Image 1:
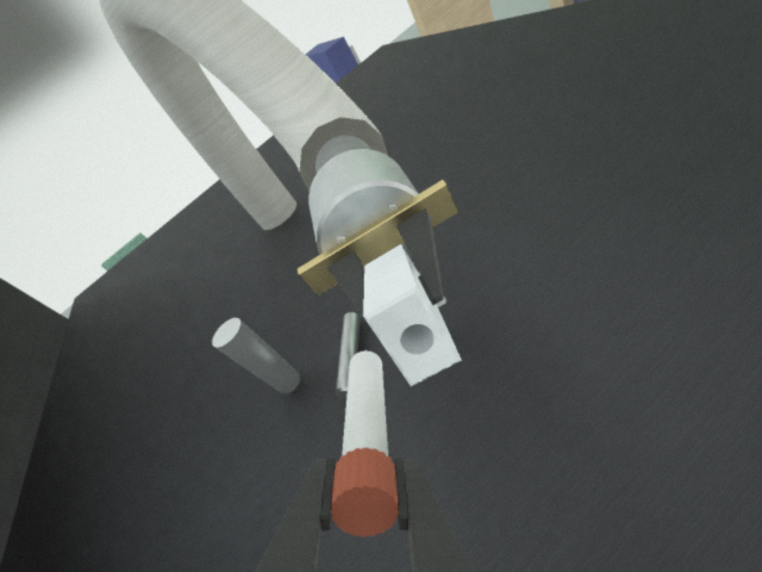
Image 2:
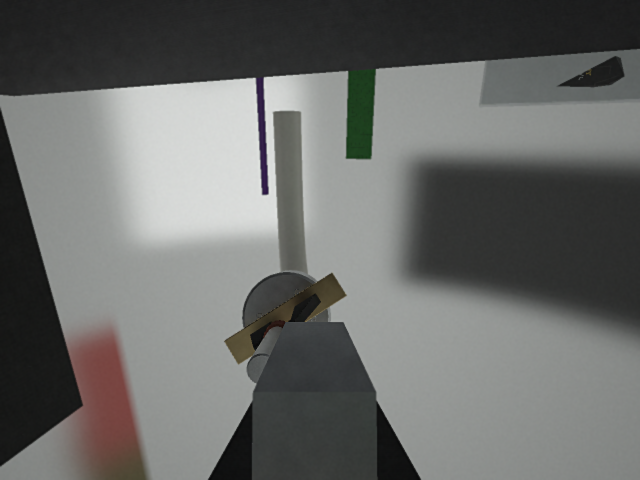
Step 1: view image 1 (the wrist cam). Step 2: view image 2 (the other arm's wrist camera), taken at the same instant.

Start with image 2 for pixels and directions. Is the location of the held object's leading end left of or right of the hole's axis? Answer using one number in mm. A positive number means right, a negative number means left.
-21.6
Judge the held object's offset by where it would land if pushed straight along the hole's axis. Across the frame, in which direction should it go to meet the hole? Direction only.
right
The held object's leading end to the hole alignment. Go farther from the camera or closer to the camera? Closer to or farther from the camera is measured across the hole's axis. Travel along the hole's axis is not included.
closer
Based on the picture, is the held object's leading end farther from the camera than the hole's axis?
yes
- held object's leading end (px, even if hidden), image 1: (365, 364)
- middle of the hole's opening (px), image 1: (417, 339)
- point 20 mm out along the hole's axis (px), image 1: (424, 366)
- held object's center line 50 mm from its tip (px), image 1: (365, 459)
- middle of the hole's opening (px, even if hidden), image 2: (317, 366)
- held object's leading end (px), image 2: (261, 370)
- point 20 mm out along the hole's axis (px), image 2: (317, 352)
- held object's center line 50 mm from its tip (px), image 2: (276, 339)
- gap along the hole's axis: 0.1 mm
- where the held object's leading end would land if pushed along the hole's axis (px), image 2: (261, 370)
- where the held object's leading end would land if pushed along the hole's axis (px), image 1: (365, 363)
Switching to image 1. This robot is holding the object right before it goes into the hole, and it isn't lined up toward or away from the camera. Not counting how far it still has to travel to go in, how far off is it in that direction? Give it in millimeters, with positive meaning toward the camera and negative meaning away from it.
-8.1 mm
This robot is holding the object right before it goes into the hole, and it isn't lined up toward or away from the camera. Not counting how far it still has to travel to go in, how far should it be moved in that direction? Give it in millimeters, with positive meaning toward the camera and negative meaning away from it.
+8.1 mm
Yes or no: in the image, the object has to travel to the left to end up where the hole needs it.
No
